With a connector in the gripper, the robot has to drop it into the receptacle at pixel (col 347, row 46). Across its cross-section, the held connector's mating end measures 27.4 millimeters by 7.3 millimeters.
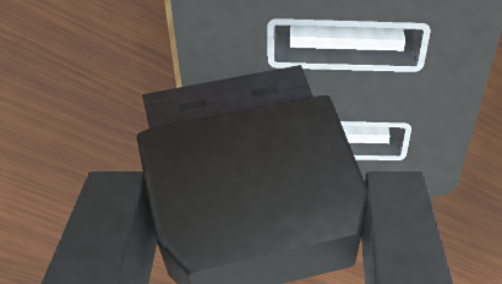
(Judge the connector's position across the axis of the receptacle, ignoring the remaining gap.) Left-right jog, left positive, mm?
-22.0 mm
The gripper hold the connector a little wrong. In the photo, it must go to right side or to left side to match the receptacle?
Right side
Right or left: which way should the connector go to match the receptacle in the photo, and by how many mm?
Right, 22.0 mm
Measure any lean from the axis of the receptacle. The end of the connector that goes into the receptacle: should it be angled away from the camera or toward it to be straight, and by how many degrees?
Away from the camera, 12°
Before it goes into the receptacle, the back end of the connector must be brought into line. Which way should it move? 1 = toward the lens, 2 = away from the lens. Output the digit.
1
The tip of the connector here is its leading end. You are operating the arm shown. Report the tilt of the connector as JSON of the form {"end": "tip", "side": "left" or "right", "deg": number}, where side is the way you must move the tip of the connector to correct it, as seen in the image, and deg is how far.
{"end": "tip", "side": "right", "deg": 17}
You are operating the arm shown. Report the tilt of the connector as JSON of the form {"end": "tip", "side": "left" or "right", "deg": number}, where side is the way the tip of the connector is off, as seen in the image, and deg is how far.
{"end": "tip", "side": "left", "deg": 17}
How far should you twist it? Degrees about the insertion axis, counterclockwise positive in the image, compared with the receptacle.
-2
